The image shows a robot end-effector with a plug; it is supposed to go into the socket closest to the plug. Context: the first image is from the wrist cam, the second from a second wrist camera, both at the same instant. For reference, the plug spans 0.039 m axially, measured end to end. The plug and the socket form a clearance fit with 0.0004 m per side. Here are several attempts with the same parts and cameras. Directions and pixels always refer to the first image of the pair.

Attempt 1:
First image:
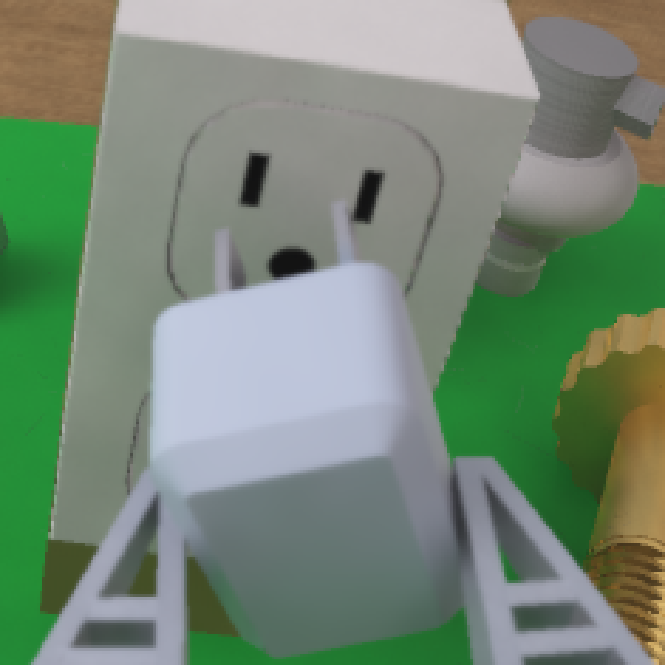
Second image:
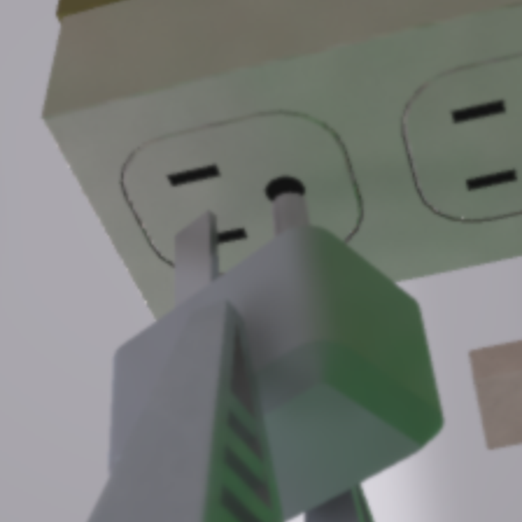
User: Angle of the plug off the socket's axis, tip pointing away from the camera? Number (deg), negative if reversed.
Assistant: -4
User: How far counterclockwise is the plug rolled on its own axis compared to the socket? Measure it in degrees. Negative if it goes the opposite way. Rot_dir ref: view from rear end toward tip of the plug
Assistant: 27
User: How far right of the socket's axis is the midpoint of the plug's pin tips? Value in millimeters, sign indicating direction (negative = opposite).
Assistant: -0.5
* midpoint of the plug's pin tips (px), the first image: (299, 268)

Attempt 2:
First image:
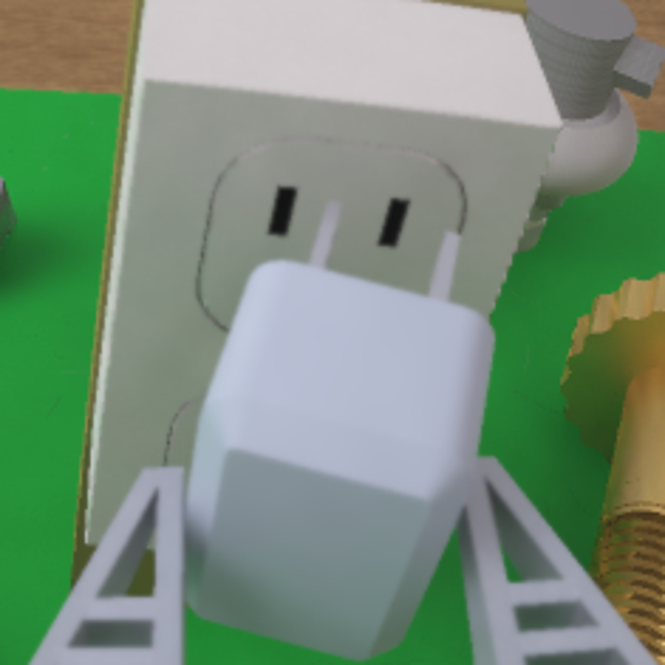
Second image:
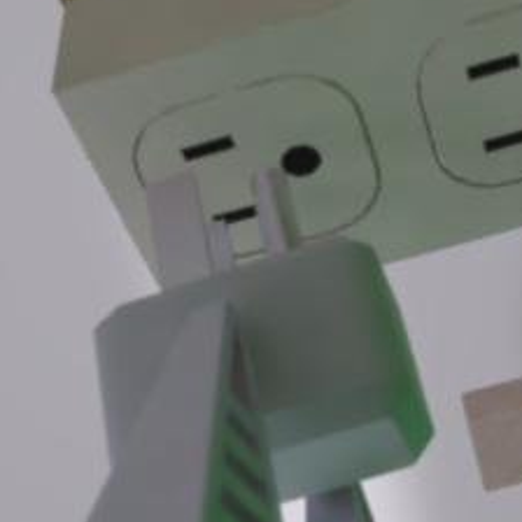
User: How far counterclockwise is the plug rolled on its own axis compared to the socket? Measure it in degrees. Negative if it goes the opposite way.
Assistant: 2
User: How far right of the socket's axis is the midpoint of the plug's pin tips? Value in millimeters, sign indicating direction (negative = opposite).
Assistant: 5.2
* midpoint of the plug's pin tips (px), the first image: (379, 271)

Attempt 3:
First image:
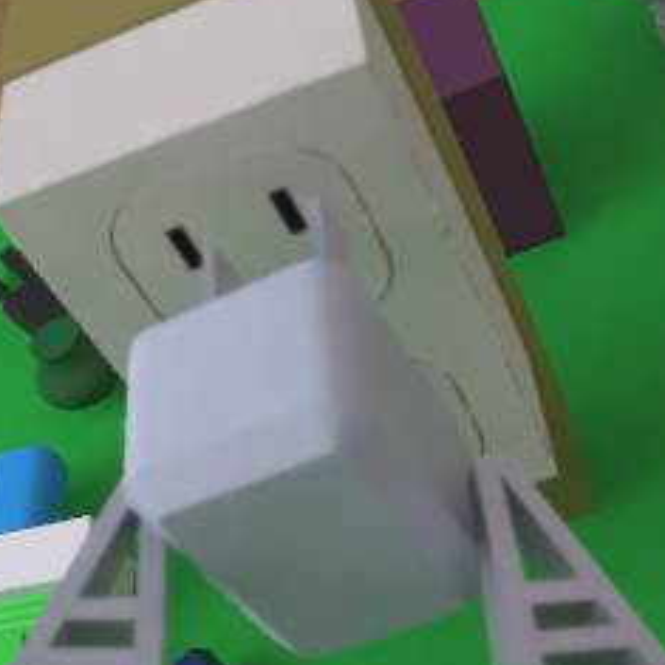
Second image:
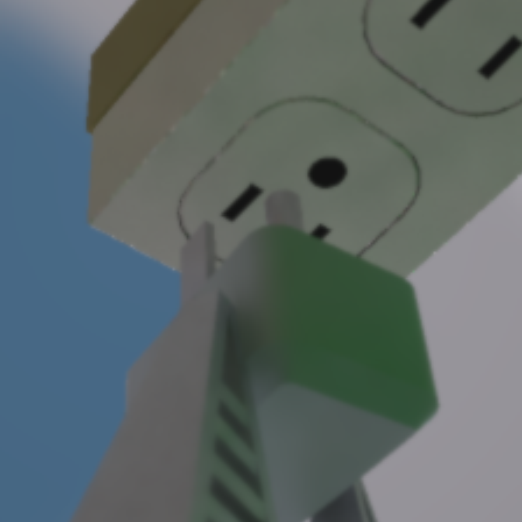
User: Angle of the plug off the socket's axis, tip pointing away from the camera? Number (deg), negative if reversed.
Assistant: 2
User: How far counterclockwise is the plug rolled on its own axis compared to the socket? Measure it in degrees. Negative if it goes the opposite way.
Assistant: 6
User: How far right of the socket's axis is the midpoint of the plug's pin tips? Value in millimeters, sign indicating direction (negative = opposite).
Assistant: 4.5
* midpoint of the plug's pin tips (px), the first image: (296, 269)

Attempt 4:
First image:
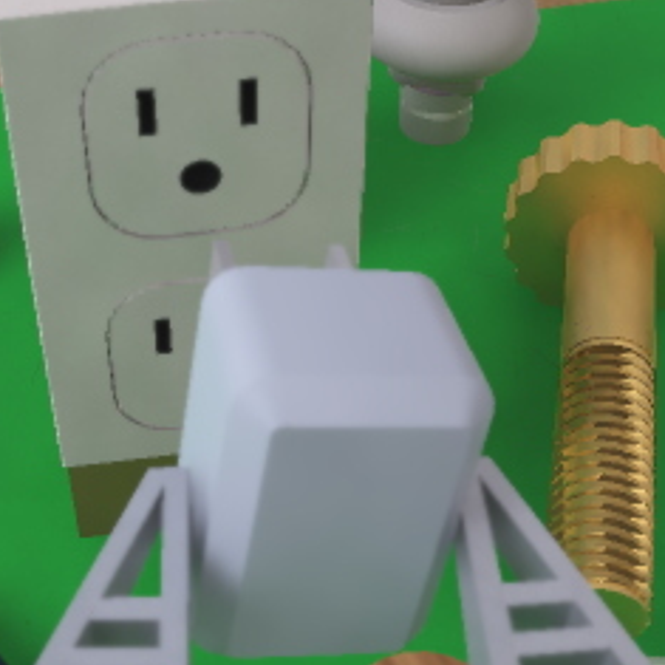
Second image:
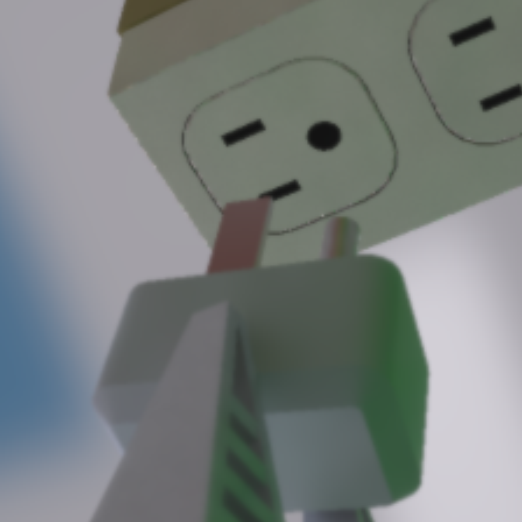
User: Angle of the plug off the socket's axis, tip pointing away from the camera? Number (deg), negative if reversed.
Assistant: 10
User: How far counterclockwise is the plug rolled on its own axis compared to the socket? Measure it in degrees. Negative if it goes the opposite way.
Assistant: -10
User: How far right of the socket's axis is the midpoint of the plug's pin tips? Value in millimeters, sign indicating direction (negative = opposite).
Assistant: 3.3
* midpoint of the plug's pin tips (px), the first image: (267, 304)

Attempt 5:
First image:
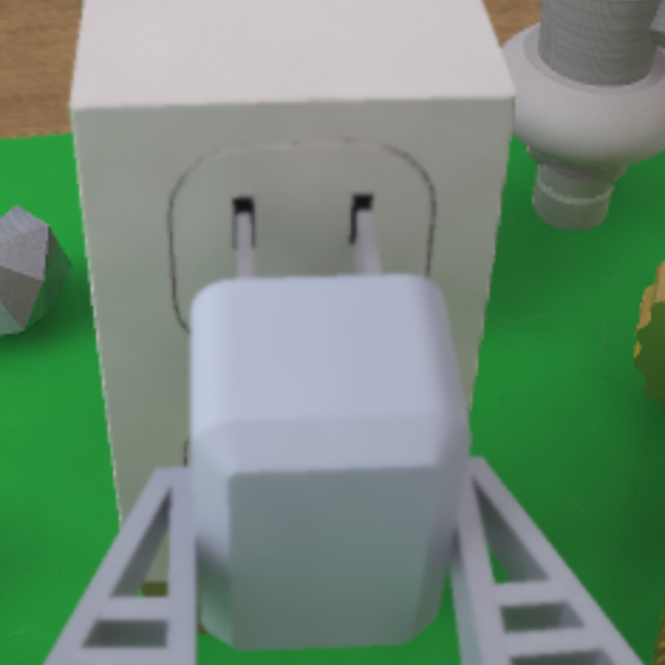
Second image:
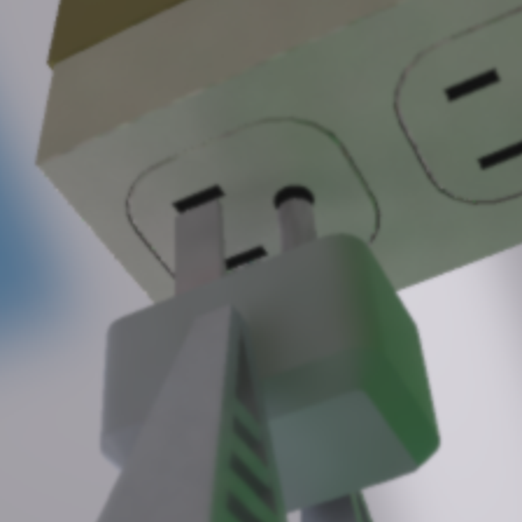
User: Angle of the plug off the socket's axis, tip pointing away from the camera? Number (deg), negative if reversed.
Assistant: -1
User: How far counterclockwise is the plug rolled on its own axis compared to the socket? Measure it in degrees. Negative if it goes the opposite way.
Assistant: 0
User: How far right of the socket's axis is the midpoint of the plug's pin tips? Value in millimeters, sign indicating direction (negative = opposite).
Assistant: -0.1
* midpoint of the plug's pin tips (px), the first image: (302, 268)

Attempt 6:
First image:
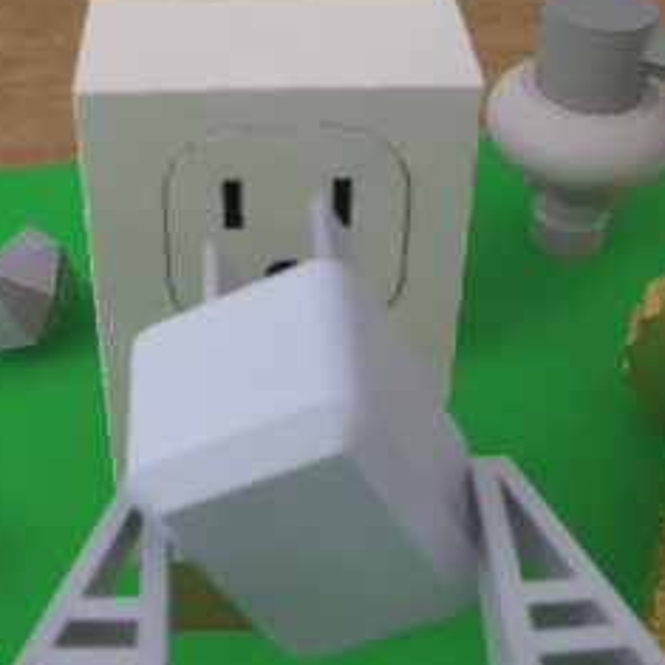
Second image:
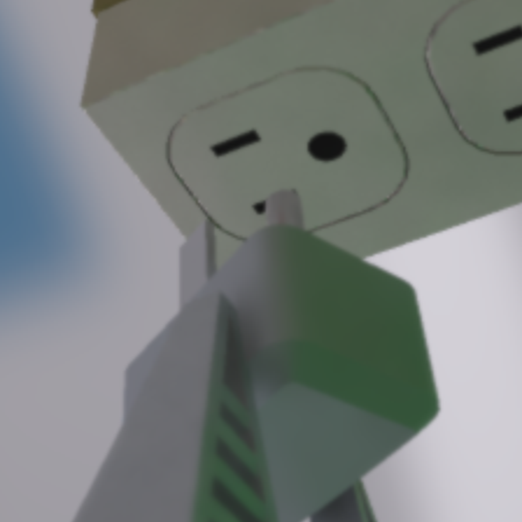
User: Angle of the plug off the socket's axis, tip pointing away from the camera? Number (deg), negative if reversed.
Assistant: -4
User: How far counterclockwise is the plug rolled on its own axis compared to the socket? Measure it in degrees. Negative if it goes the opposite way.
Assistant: 28
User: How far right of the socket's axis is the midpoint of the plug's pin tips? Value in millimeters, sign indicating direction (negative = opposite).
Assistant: 0.9
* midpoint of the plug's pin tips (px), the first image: (297, 269)
